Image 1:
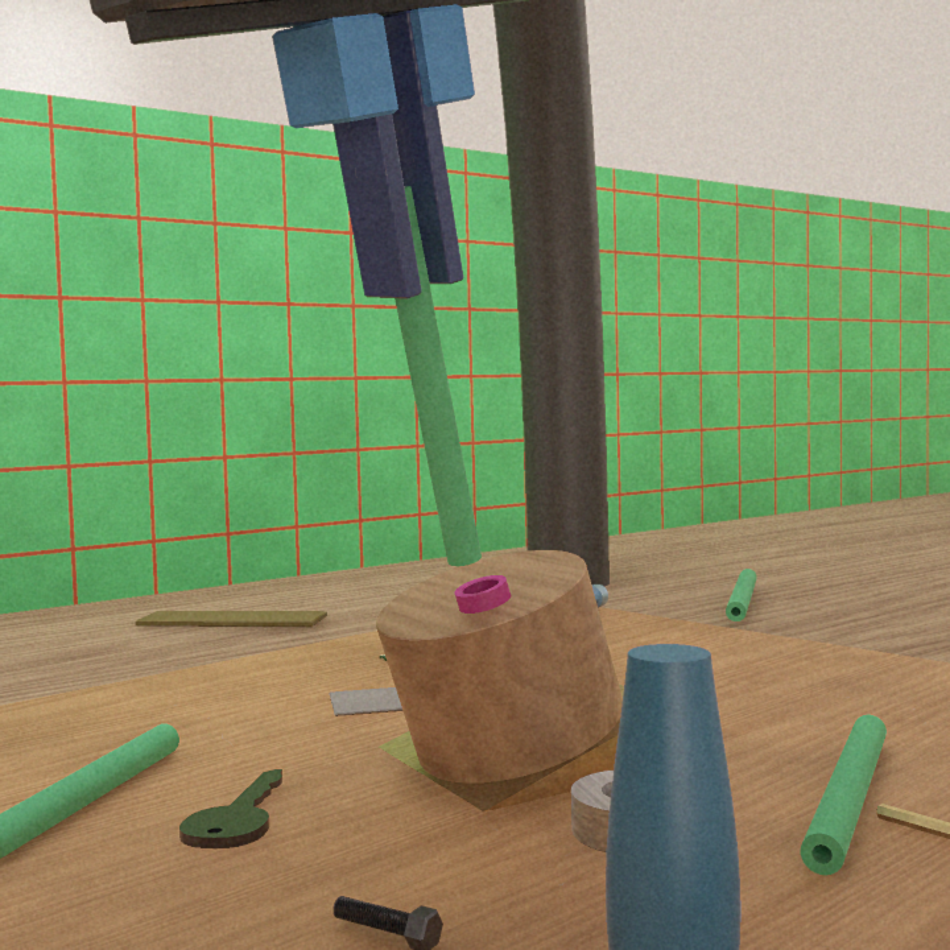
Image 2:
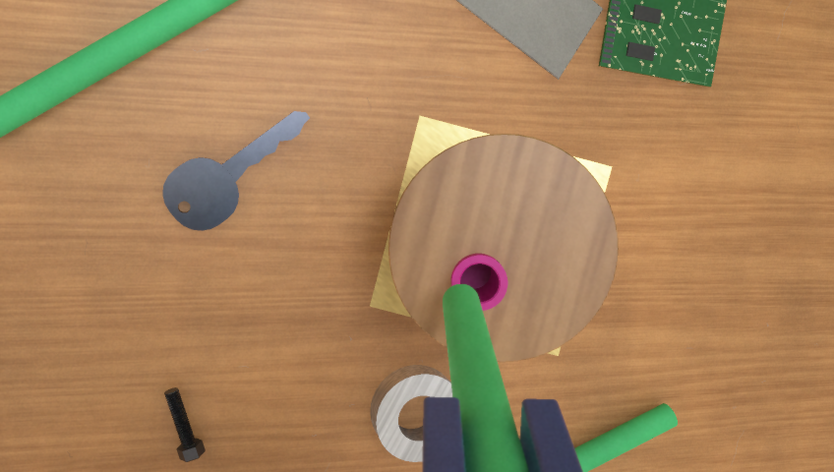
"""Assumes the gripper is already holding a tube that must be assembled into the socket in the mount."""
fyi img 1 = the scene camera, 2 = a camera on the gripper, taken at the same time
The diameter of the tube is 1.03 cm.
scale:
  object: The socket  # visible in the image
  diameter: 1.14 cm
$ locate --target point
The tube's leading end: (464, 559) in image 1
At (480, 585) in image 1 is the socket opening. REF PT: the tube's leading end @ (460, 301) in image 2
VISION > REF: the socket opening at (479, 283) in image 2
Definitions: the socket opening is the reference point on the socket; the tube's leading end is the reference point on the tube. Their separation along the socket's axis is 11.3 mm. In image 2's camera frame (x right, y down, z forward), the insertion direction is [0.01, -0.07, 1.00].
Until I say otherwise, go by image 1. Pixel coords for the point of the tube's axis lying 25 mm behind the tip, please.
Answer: (449, 480)
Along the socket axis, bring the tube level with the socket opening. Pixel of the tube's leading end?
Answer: (475, 594)
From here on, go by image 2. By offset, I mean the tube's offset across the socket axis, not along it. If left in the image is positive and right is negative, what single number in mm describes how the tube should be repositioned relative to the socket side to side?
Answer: -6.1 mm
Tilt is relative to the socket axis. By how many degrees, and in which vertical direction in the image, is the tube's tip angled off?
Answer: 7° up
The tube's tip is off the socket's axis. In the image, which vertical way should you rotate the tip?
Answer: Down
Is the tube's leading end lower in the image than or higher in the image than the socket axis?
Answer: lower
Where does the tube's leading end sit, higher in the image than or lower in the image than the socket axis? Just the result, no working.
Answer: lower
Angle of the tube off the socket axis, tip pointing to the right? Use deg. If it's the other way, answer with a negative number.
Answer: -1
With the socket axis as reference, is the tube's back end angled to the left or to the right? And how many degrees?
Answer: 1 deg right
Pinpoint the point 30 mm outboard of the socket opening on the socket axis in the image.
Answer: (488, 299)
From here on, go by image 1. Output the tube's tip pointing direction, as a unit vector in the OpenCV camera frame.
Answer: [0.18, 0.94, 0.29]
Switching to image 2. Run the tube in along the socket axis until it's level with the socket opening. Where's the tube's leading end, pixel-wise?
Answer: (459, 295)
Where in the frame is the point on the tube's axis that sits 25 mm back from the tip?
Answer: (466, 330)
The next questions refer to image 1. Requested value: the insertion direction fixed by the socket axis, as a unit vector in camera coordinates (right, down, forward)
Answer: [0.27, 0.94, 0.21]
